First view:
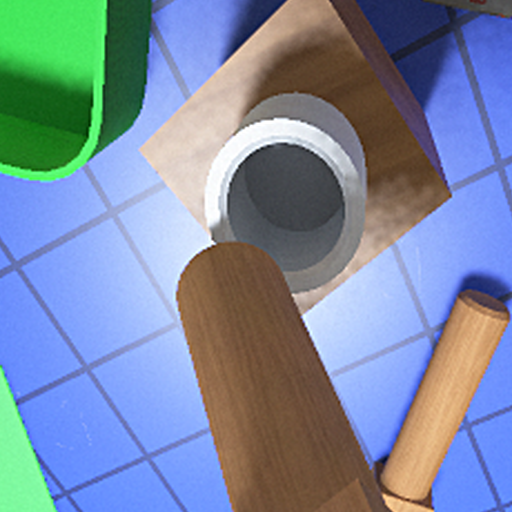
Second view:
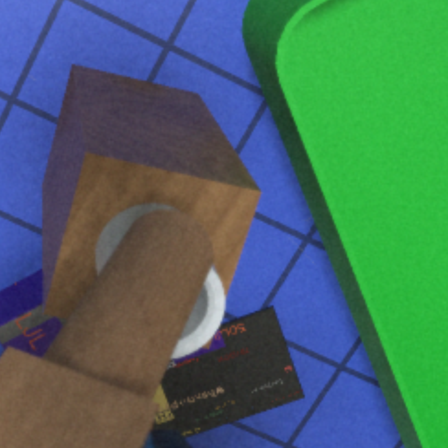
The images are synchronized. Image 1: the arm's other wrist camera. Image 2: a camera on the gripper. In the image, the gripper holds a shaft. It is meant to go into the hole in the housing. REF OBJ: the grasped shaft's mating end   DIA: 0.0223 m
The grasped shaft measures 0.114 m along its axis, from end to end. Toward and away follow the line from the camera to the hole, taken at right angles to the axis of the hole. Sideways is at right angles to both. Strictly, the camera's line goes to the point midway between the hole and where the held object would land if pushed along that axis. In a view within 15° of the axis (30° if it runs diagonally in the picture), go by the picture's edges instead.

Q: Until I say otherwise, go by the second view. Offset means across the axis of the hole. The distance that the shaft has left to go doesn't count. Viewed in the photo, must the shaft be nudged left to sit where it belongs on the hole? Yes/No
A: Yes
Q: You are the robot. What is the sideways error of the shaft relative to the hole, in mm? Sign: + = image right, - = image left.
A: +5.6 mm
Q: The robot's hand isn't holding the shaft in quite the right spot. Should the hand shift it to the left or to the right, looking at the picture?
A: It should shift it to the left.
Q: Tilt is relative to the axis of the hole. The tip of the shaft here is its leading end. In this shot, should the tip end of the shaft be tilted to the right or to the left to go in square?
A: It should be tilted to the left.
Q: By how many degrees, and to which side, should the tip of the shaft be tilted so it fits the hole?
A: 19° to the left
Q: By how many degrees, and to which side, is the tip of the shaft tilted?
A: 19° to the right
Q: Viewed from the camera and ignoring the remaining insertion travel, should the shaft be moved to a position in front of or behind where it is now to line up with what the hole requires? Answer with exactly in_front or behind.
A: behind
